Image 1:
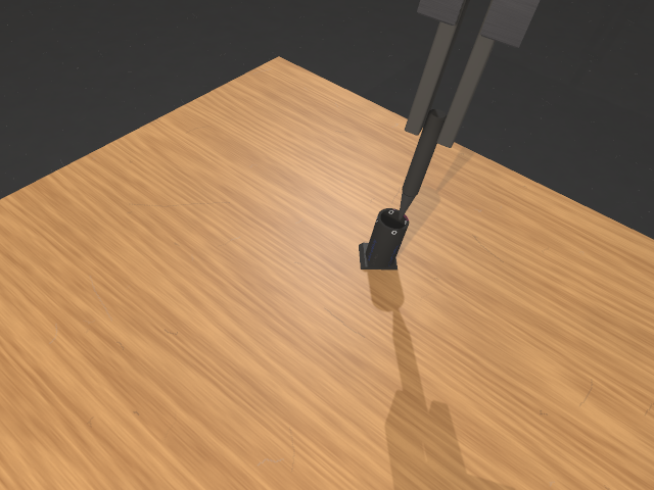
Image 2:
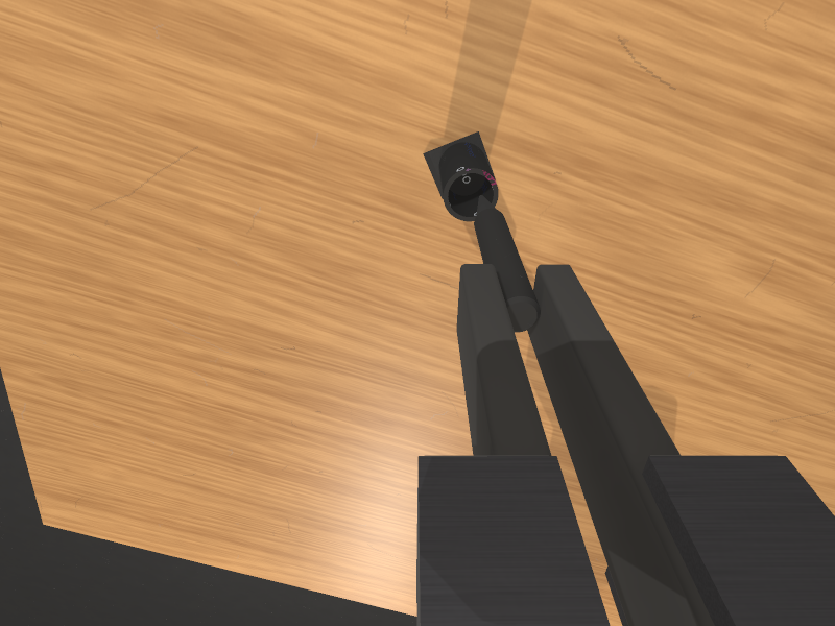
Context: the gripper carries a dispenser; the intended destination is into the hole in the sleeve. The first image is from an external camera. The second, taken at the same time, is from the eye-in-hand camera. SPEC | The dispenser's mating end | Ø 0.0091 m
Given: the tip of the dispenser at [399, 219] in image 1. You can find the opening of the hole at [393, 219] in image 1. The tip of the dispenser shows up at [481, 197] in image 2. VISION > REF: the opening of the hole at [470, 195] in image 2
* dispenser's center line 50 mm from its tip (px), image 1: [422, 157]
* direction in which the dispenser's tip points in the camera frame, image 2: [-0.01, -0.55, 0.84]

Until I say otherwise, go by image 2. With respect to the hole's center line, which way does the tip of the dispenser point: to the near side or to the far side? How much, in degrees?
0 deg
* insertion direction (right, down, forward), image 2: [-0.01, -0.55, 0.84]

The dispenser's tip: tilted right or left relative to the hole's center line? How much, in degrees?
0 deg

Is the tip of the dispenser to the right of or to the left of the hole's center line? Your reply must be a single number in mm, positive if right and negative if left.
3.5
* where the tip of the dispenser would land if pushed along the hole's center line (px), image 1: [398, 221]
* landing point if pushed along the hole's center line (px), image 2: [480, 195]
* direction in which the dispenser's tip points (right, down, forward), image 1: [-0.17, 0.68, 0.71]
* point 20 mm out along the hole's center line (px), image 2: [476, 216]

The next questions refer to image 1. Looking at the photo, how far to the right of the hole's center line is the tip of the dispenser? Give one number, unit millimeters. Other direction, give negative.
3.7

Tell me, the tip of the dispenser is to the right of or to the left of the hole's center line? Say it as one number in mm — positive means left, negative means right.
-3.7
